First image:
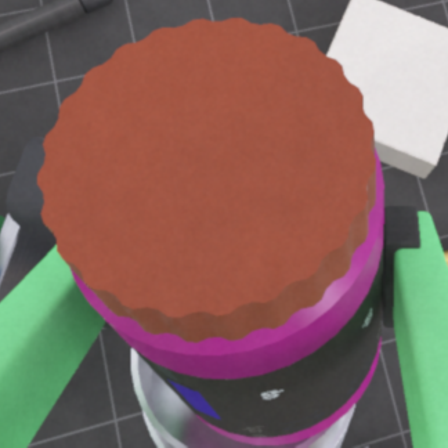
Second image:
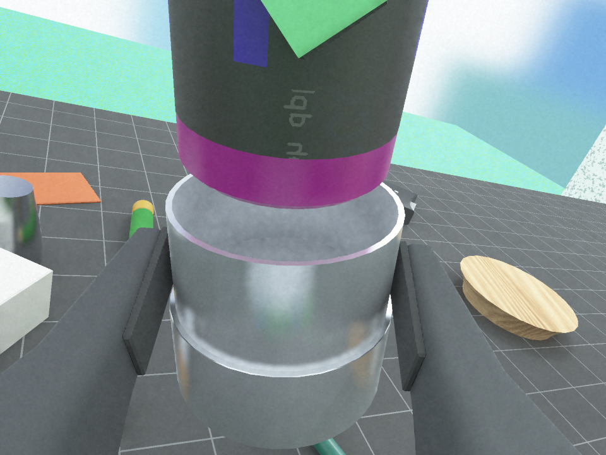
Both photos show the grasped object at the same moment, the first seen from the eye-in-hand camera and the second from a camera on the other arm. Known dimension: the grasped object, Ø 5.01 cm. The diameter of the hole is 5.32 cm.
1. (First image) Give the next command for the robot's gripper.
Swing the grasped object's back end 6.0 degrees right, pivoting on its leading end. Move the grasped object 6.7 mm left. Then slide it straight in.
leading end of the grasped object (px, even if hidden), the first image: (276, 334)
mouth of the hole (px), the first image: (248, 345)
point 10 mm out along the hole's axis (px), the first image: (247, 332)
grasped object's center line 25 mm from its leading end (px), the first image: (264, 302)
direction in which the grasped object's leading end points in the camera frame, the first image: [-0.01, 0.52, 0.86]
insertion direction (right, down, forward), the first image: [-0.11, 0.54, 0.83]
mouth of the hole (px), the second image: (286, 198)
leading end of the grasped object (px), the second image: (285, 156)
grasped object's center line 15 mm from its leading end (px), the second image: (290, 96)
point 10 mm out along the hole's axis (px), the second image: (288, 159)
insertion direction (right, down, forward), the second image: [-0.05, 0.86, 0.50]
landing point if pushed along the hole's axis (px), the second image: (283, 186)
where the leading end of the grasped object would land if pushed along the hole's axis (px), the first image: (276, 344)
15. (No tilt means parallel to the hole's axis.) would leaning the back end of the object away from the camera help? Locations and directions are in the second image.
yes
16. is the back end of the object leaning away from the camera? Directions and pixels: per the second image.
no
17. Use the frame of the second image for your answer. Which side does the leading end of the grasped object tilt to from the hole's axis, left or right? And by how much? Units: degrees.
2.2 degrees left
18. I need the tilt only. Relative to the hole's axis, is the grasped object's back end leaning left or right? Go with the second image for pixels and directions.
right
